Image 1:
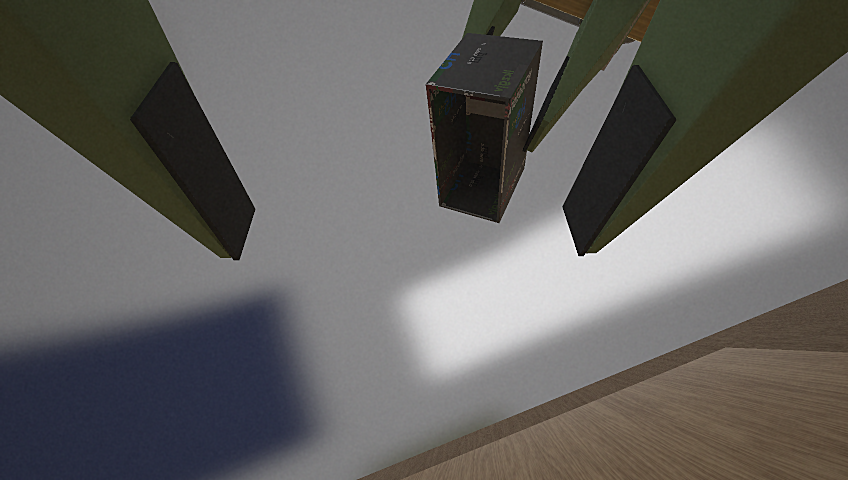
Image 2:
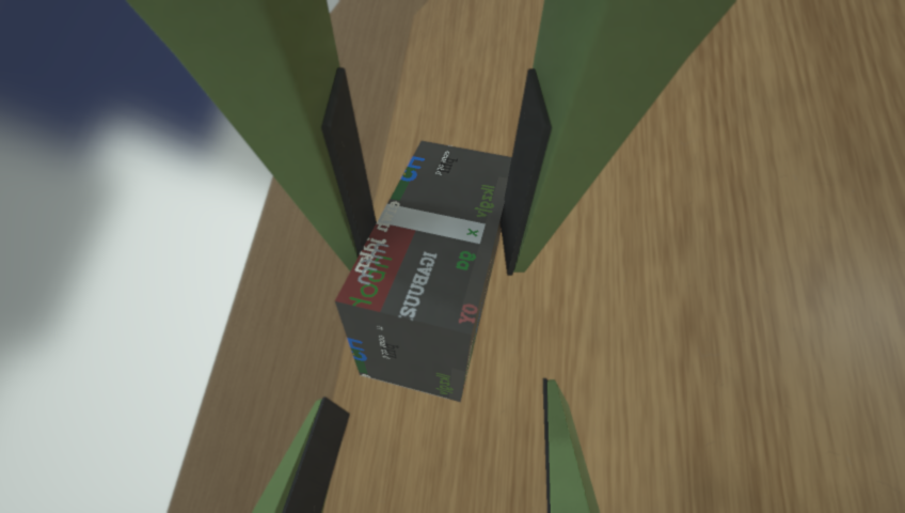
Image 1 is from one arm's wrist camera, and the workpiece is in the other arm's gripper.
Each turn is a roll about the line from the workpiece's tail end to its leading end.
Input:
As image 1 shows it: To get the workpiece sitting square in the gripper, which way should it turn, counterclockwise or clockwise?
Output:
clockwise
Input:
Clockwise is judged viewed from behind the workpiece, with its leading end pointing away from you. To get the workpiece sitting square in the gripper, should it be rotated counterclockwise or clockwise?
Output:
counterclockwise
